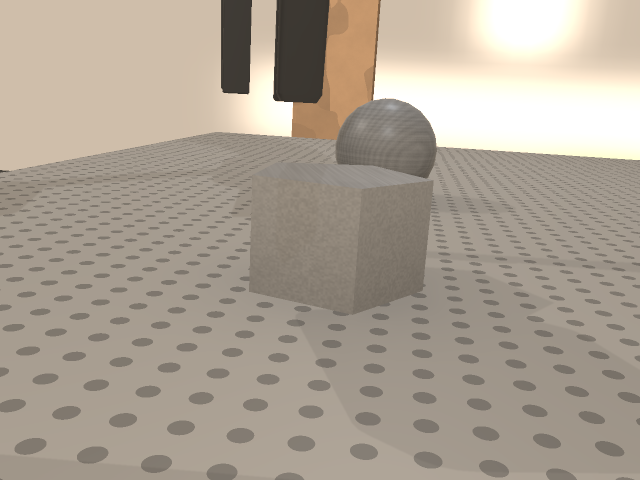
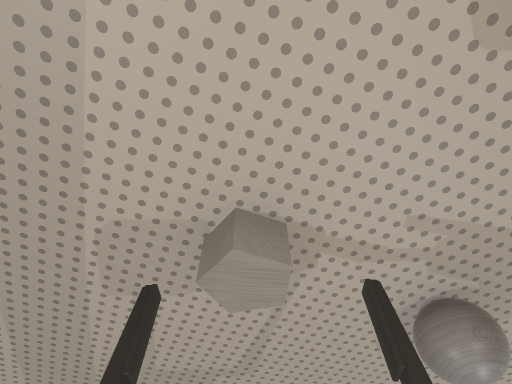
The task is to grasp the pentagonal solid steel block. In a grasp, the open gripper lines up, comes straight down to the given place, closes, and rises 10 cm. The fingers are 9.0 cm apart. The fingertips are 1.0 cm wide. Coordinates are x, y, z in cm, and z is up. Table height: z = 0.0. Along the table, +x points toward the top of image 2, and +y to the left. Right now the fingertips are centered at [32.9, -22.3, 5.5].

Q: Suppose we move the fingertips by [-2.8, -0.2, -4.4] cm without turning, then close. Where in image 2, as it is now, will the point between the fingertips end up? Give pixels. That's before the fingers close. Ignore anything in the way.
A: [262, 258]

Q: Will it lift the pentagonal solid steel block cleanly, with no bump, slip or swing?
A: Yes.
